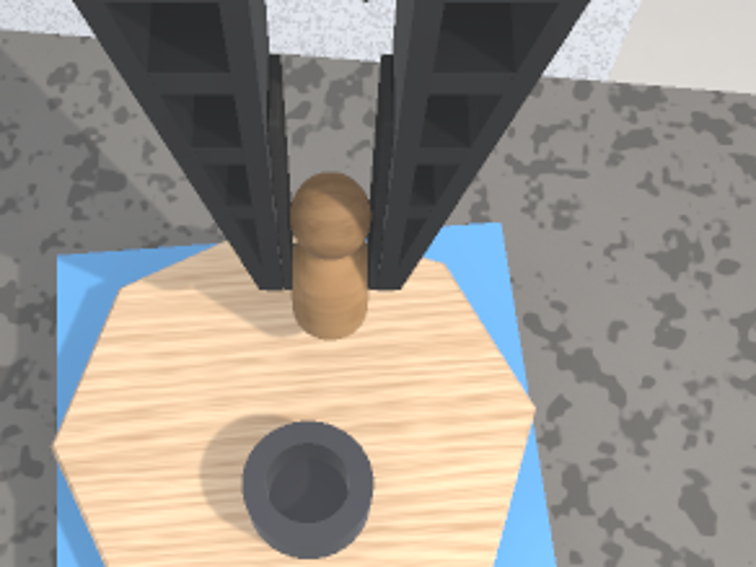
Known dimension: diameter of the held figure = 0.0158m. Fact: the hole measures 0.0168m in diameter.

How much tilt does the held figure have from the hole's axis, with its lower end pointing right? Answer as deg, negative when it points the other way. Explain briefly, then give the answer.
Lower end at (330, 307)
30 mm back along its center line: (330, 215)
If it were straight, that would be at (330, 215)
The difference has a component of 0.0 px right
At about 5.78 px/mm, that's 0.0 / 5.78 = 0.0 mm
Its upper end leans asin(0.0 / 30) = 0° that way
Final answer: 0

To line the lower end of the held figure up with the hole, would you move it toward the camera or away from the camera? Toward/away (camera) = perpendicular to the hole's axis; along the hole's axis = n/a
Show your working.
Lower end at (330, 307), hole at (307, 482)
Gap along the axis ≈ 0.2 mm
Pushed straight in, it lands at (330, 308)
Its miss has a component of 173.8 px away from the camera
Scale that way ≈ 4.51 px/mm
Offset = 173.8 / 4.51 = 38.5 mm
Final answer: toward

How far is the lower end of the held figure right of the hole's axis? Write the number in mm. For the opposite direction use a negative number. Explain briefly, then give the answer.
Lower end at (330, 307), hole at (307, 482)
Gap along the axis ≈ 0.2 mm
Pushed straight in, it lands at (330, 308)
Its miss has a component of 27.0 px right
Scale that way ≈ 4.88 px/mm
Offset = 27.0 / 4.88 = 5.5 mm
Final answer: 5.5

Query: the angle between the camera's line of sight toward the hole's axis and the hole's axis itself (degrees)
18

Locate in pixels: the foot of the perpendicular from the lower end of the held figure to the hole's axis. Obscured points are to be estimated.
(307, 482)
